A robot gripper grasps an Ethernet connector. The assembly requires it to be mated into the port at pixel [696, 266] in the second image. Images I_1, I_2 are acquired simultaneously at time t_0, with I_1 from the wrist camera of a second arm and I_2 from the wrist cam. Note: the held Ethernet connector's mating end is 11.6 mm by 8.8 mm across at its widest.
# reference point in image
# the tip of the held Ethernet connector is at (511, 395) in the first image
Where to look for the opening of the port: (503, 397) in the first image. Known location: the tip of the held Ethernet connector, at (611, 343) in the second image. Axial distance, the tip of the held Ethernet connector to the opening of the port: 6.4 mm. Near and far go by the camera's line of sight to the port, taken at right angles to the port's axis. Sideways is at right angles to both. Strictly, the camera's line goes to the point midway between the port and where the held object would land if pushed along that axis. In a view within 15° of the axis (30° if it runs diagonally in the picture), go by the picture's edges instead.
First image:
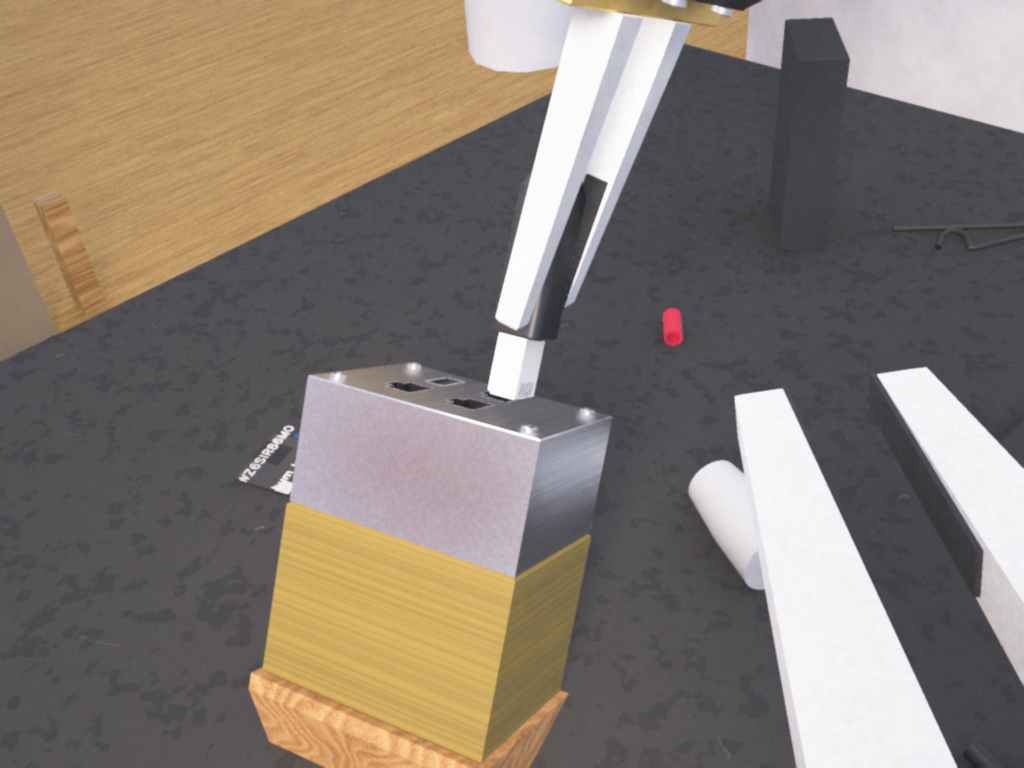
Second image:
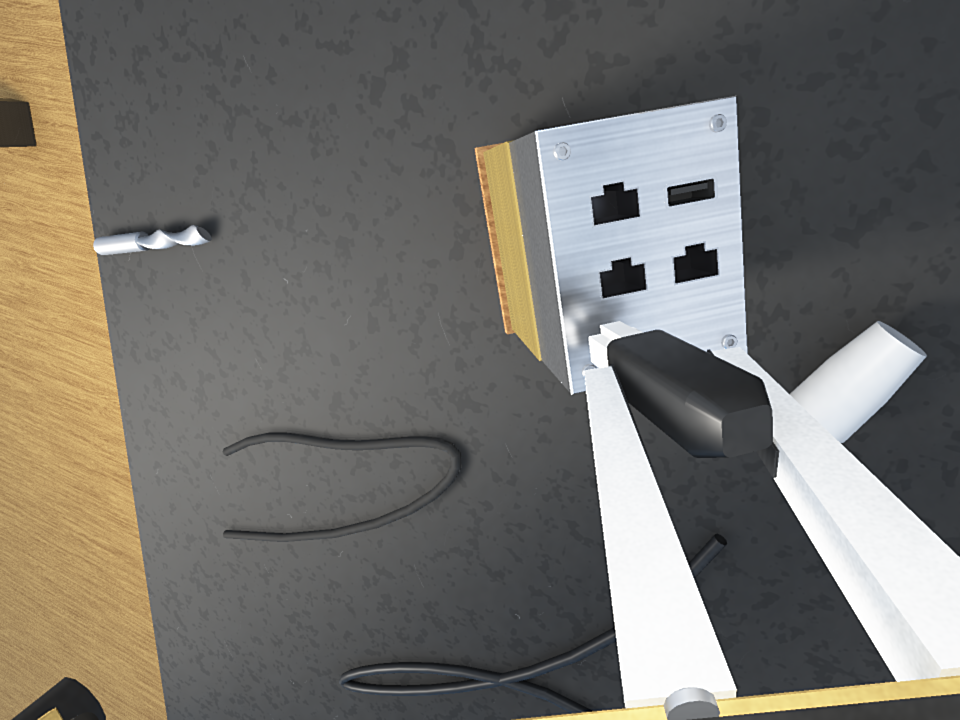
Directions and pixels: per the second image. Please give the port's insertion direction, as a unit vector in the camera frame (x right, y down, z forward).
[-0.14, -0.27, 0.95]
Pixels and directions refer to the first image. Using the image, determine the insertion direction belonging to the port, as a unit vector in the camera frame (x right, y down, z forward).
[-0.18, 0.97, 0.17]
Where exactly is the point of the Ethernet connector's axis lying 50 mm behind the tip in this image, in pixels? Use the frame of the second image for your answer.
(725, 416)
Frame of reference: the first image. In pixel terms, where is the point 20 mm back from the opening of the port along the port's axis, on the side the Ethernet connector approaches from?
(516, 325)
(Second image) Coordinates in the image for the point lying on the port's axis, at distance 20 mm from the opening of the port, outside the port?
(739, 276)
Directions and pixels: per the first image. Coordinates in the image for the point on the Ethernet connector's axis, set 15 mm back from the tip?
(524, 335)
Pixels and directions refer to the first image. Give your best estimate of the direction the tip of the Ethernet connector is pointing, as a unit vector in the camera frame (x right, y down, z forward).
[-0.20, 0.97, 0.14]
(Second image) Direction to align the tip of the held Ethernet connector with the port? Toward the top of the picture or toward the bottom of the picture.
up
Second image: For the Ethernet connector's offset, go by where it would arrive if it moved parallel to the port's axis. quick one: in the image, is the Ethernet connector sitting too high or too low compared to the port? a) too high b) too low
b
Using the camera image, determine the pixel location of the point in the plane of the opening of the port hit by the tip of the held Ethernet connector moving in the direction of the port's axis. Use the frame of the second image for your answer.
(603, 338)
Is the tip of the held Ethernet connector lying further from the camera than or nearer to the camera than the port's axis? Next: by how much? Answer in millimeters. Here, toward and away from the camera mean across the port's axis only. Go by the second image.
nearer, 14.6 mm
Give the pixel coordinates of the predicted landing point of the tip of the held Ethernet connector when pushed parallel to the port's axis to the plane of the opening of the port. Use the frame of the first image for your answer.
(507, 420)
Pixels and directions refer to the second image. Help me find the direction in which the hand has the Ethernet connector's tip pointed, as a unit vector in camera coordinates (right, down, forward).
[-0.17, -0.27, 0.95]
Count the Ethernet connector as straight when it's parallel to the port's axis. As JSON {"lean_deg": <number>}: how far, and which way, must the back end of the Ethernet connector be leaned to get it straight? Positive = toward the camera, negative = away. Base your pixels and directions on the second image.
{"lean_deg": 2}
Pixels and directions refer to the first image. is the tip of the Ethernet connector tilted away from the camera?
no
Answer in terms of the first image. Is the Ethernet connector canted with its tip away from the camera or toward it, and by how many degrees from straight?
Tip toward the camera, 2°
